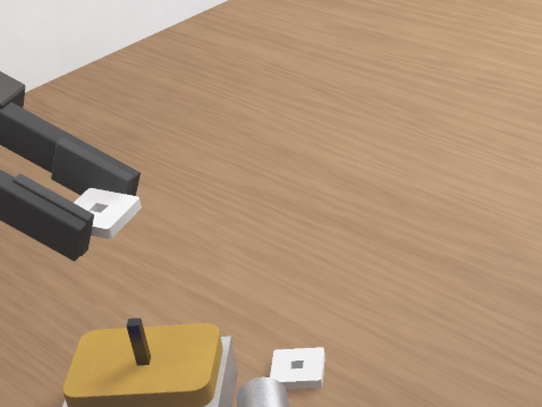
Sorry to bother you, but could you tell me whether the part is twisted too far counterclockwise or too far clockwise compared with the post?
Clockwise
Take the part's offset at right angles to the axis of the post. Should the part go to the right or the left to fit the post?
It should go to the right.
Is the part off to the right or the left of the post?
It's off to the left.
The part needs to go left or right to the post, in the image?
Right
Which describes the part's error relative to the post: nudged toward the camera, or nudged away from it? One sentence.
It's nudged toward the camera.
